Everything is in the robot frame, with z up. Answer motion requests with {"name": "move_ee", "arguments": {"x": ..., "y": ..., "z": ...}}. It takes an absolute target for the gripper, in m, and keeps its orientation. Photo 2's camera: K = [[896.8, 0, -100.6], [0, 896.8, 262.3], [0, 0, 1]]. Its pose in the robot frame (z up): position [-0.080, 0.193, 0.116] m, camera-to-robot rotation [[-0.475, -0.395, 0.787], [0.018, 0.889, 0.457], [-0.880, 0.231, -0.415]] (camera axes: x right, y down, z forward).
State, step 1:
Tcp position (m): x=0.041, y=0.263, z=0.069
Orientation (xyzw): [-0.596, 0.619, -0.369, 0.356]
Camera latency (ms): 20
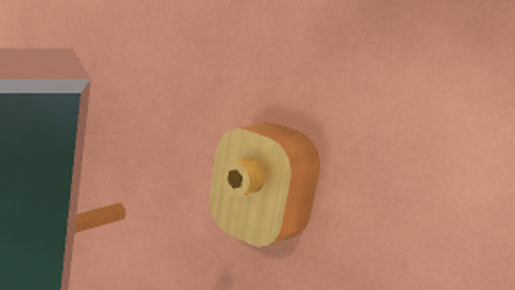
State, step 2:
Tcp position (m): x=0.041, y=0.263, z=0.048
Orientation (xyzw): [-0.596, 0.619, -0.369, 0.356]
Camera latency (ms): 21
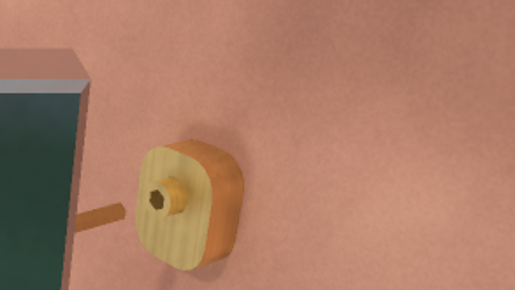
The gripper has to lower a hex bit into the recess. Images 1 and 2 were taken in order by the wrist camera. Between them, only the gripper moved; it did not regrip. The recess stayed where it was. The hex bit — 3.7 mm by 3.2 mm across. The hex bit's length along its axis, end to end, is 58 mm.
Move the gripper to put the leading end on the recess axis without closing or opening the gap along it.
{"name": "move_ee", "arguments": {"x": 0.041, "y": 0.262, "z": 0.048}}
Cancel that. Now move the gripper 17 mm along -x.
{"name": "move_ee", "arguments": {"x": 0.024, "y": 0.263, "z": 0.048}}
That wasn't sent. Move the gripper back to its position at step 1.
{"name": "move_ee", "arguments": {"x": 0.041, "y": 0.263, "z": 0.069}}
